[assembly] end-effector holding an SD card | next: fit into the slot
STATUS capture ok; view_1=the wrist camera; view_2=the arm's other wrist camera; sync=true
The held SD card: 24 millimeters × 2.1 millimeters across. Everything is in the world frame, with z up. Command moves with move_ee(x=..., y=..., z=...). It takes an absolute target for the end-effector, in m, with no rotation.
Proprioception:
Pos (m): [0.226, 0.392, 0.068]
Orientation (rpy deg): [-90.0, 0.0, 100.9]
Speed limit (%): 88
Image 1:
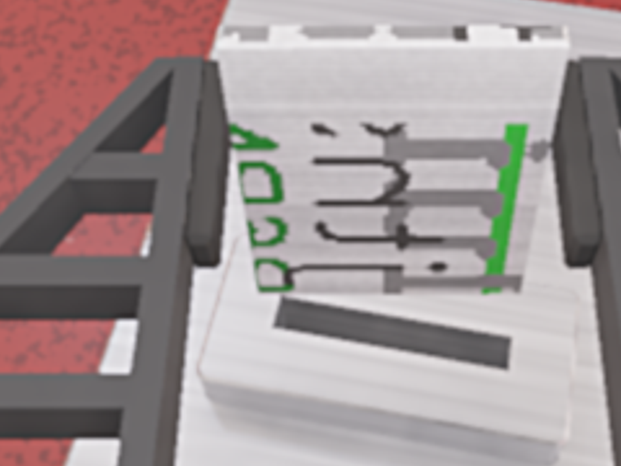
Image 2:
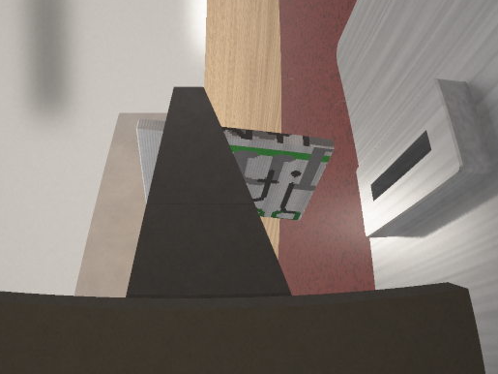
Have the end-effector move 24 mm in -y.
move_ee(x=0.226, y=0.368, z=0.068)

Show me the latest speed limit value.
88%
